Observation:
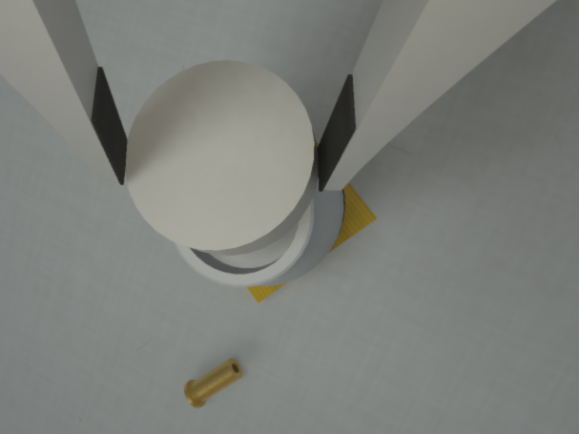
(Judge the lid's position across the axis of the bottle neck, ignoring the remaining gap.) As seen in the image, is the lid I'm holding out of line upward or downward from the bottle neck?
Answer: upward
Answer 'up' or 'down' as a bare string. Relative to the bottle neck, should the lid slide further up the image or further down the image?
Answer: down
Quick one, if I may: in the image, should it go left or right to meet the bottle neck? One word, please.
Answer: right
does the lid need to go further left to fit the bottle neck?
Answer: no
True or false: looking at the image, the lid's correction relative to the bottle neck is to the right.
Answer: True
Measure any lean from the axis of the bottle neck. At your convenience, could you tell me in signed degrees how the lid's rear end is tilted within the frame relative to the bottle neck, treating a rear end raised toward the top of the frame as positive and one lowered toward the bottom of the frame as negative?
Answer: +13°
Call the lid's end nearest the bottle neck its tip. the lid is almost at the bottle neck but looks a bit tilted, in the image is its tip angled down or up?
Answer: its tip is angled down.
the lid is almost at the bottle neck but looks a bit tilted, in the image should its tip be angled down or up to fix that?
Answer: its tip should be angled up.
